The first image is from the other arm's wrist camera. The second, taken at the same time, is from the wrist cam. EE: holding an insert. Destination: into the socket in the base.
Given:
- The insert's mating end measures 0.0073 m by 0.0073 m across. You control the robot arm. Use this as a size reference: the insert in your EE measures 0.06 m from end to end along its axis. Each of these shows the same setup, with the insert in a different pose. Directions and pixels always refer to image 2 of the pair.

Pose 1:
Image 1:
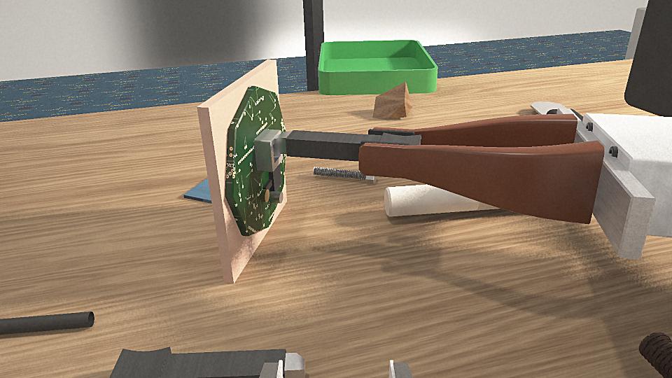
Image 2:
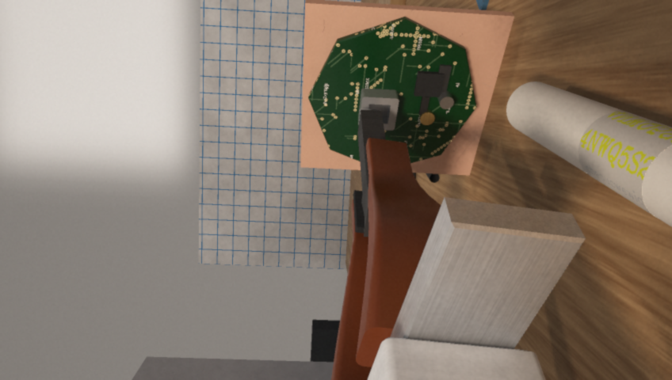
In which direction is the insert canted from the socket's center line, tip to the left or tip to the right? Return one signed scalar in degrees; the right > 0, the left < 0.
0
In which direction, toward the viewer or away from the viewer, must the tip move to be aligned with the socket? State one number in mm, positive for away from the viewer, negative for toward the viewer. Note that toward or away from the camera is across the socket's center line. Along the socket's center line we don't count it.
0.7
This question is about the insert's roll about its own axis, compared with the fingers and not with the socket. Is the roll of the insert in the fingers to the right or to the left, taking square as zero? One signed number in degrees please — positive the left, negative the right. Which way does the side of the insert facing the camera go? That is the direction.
6
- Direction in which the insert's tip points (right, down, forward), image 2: [-0.01, -0.62, 0.78]

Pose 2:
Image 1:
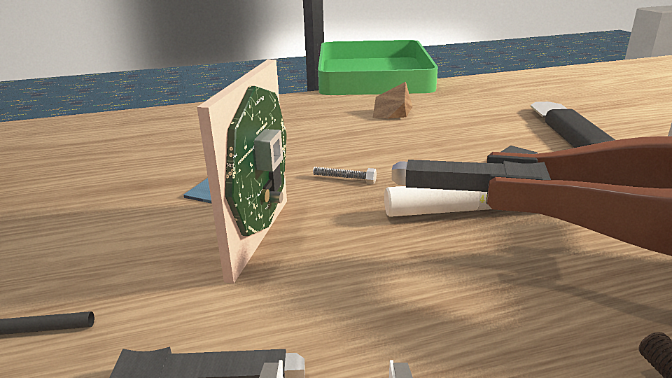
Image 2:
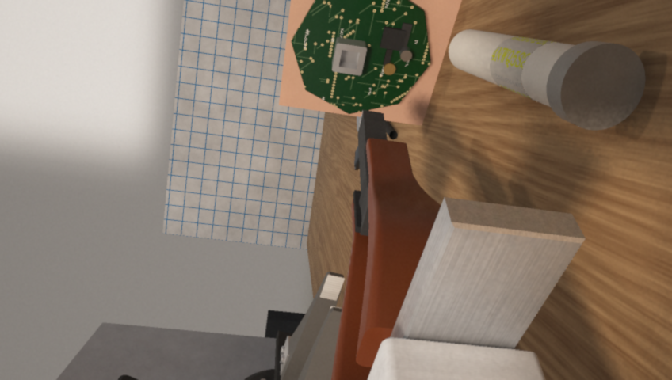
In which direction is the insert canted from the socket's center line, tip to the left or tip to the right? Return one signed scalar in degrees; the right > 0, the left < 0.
1
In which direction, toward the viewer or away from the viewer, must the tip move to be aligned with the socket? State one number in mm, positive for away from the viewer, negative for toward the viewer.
-1.6
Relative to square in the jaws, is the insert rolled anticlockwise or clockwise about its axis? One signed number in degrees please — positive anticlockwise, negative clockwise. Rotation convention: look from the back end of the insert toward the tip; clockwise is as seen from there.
0
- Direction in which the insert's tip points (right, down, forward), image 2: [0.01, -0.61, 0.79]

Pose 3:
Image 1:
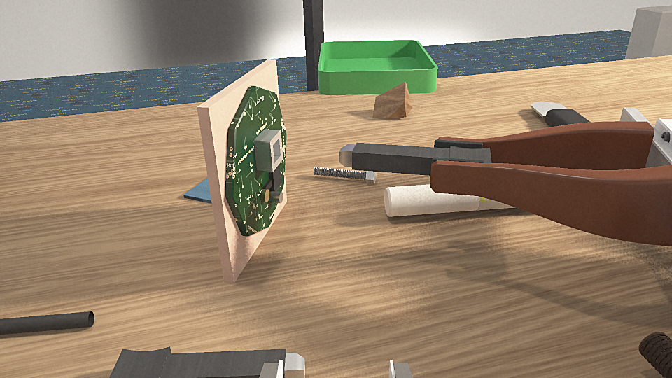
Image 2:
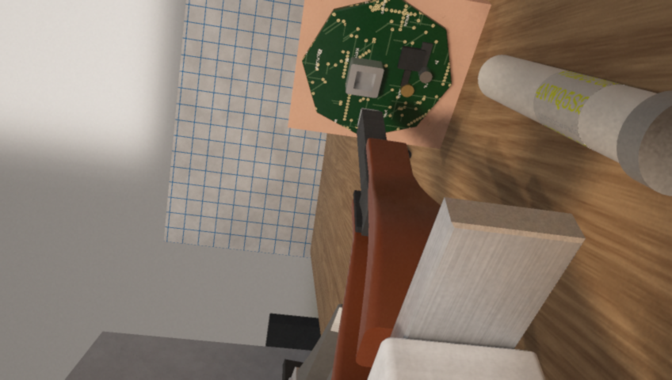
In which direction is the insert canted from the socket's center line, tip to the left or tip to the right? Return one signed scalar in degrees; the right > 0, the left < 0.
0
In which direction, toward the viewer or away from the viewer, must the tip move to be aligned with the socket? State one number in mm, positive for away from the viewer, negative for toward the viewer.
0.0
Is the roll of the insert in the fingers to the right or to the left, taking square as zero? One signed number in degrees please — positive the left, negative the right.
0
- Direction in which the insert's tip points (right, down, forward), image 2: [-0.01, -0.62, 0.78]

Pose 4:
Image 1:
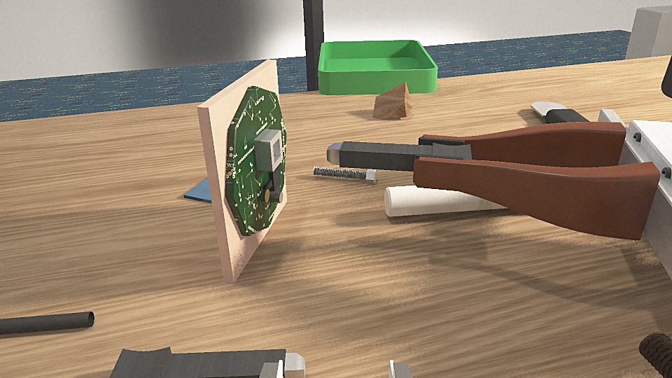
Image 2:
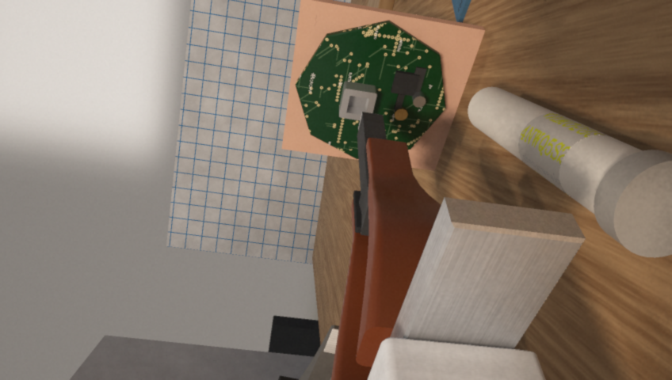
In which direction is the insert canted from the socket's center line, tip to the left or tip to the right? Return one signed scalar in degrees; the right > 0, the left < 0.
0
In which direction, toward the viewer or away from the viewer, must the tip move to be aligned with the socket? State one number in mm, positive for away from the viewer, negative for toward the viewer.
5.7
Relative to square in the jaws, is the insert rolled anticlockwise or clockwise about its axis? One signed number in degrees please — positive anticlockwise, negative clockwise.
0
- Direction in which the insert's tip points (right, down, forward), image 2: [0.00, -0.59, 0.81]

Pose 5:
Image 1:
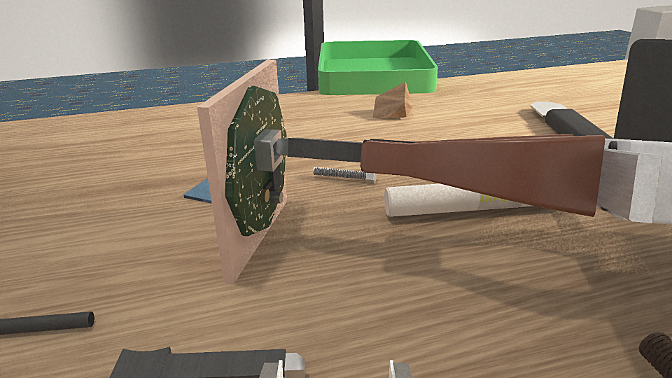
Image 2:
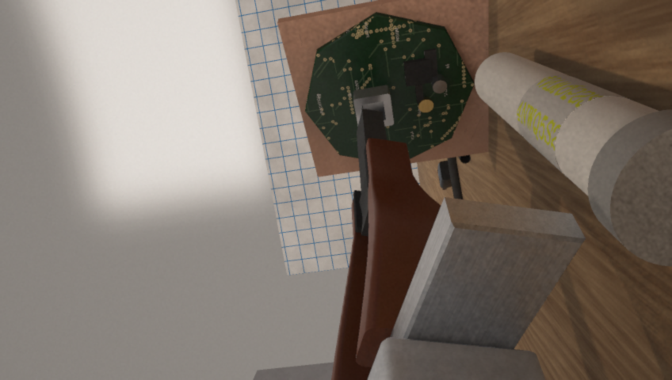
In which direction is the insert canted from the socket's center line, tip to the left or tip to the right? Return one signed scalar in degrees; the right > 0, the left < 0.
-1
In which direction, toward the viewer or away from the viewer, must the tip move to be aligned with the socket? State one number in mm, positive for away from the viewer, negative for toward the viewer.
-0.1
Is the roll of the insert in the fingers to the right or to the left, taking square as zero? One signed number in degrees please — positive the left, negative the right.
0
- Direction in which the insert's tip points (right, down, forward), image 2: [-0.01, -0.62, 0.78]

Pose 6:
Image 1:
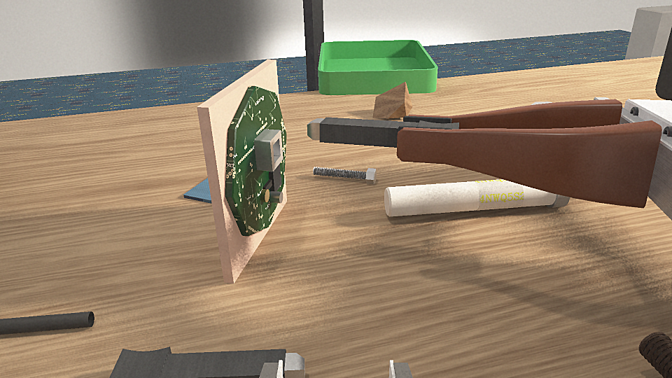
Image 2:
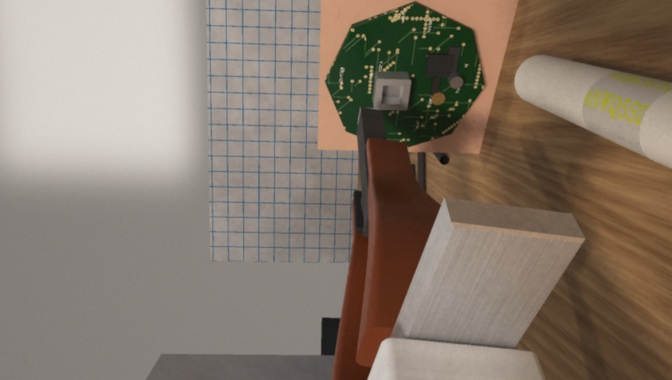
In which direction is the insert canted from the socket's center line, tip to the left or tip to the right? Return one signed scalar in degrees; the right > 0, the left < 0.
0
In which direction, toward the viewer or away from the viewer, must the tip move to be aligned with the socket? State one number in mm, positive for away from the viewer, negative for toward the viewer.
2.5
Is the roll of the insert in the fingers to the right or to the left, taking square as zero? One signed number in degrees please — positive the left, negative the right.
3
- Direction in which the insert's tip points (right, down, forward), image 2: [-0.02, -0.63, 0.77]
